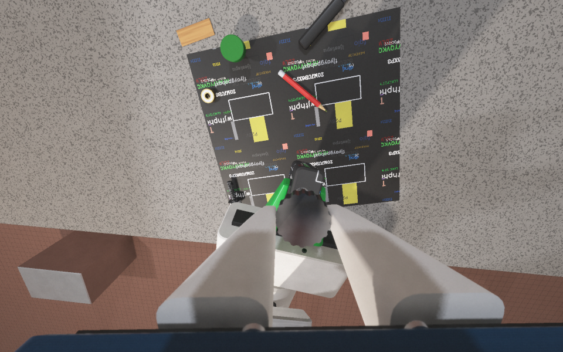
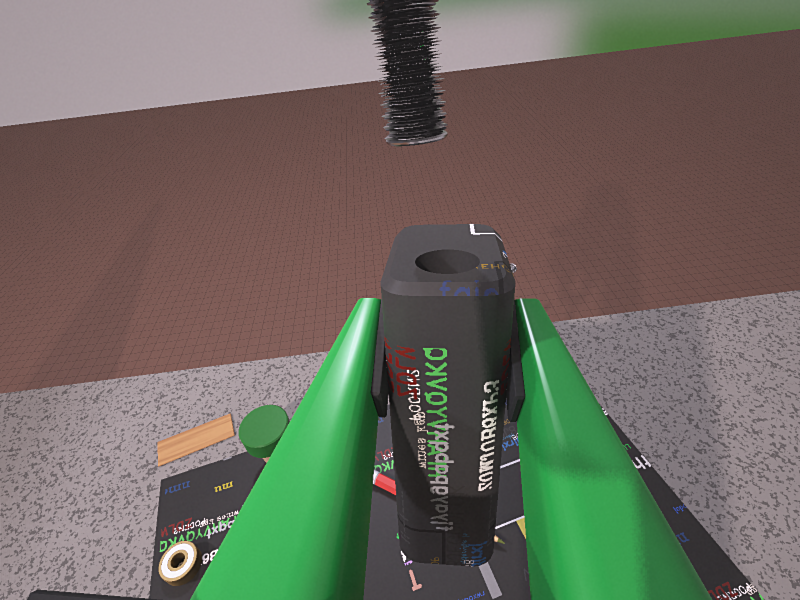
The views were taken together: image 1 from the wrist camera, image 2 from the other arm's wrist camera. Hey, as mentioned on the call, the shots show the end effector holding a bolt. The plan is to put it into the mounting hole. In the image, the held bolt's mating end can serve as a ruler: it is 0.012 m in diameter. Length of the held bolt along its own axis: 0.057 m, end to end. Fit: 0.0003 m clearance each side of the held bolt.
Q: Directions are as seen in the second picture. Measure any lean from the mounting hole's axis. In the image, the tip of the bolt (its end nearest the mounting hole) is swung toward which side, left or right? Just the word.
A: right
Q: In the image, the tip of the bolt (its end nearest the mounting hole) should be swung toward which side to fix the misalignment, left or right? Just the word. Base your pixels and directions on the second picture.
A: left
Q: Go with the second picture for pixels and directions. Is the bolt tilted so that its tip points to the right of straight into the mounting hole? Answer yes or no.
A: yes
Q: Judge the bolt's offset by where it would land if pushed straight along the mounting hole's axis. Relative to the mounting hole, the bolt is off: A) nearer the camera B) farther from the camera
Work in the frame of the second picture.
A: B
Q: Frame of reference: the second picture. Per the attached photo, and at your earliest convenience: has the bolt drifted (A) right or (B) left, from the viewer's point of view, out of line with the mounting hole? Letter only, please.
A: B
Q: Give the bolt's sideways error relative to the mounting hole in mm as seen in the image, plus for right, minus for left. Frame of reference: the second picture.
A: -5.5 mm
